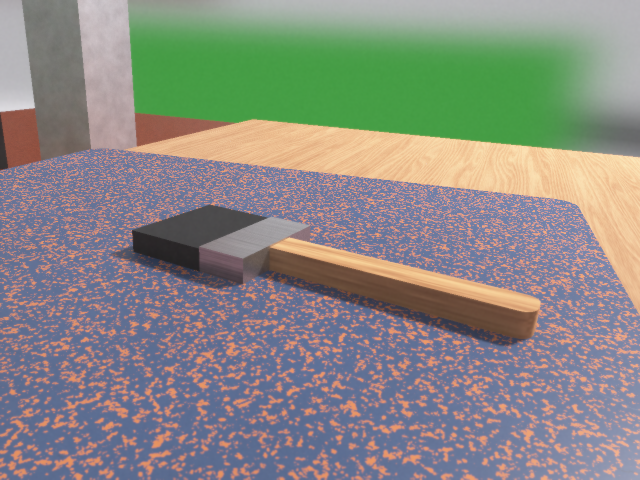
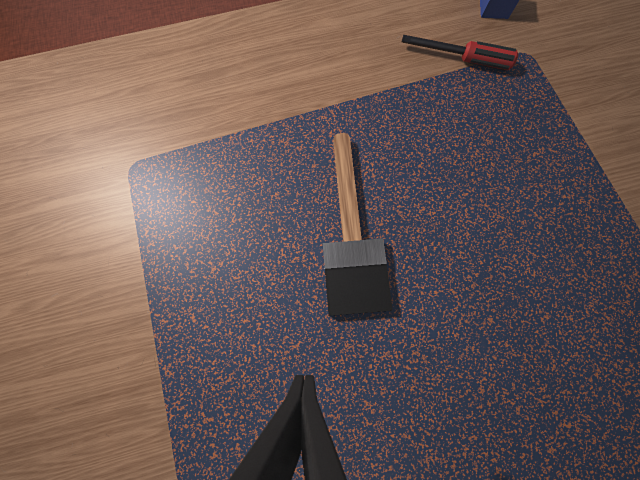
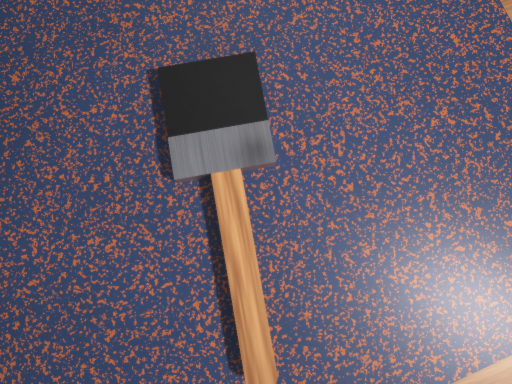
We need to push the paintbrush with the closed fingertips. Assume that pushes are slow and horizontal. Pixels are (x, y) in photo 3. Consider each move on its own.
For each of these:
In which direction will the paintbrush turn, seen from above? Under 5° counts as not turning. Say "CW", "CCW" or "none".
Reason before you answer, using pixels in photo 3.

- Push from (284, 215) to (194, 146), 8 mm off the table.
Center of mass: (226, 173)
Looking along the push, its line passes 1 mm right of the center of mass.
That leaves almost no lever to turn it.
Answer: none

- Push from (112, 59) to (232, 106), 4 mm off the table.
Center of mass: (226, 173)
Looking along the push, its line passes 41 mm left of the center of mass.
Pushing on the left turns it clockwise.
Answer: CW

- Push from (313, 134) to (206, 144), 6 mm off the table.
Center of mass: (226, 173)
Looking along the push, its line passes 19 mm right of the center of mass.
Pushing on the right turns it counterclockwise.
Answer: CCW
